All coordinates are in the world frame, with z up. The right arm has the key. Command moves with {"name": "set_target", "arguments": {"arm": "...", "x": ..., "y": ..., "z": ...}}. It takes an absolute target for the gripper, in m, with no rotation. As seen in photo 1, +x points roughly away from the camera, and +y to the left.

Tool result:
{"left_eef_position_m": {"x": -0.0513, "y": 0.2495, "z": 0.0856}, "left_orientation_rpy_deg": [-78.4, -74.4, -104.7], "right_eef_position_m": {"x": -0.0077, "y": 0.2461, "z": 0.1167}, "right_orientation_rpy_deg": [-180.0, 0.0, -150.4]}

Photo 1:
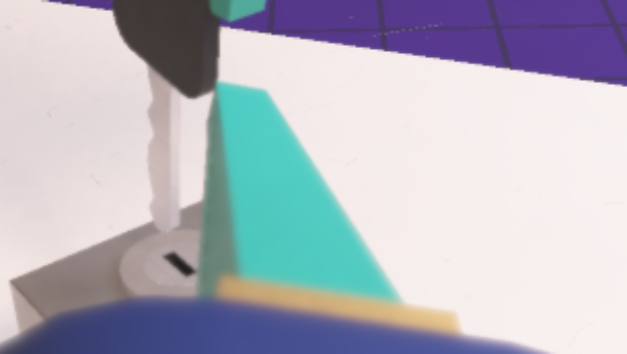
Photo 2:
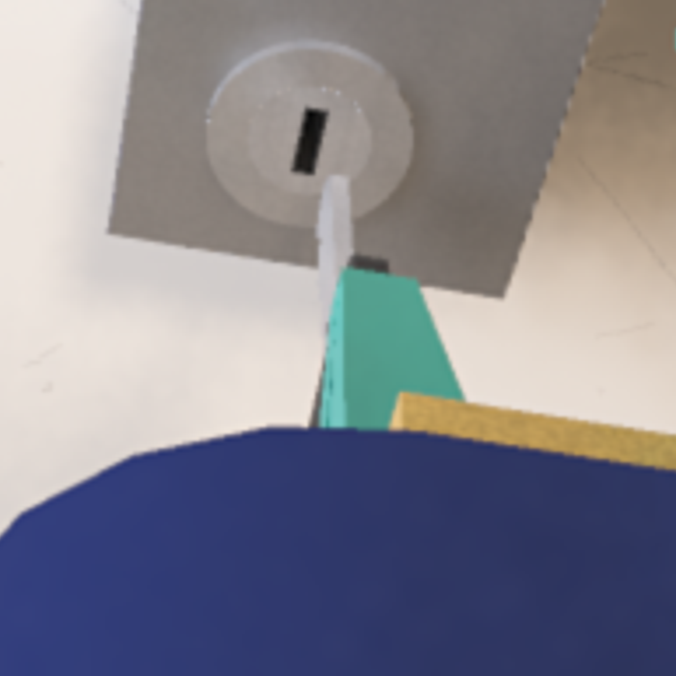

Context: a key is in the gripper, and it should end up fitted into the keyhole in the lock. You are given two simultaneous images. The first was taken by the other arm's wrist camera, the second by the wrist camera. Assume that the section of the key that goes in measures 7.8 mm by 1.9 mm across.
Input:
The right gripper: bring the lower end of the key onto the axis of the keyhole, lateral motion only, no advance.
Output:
{"name": "set_target", "arguments": {"arm": "right", "x": -0.0069, "y": 0.2436, "z": 0.1167}}
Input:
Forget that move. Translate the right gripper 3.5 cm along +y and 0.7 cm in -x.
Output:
{"name": "set_target", "arguments": {"arm": "right", "x": -0.0147, "y": 0.2811, "z": 0.1167}}
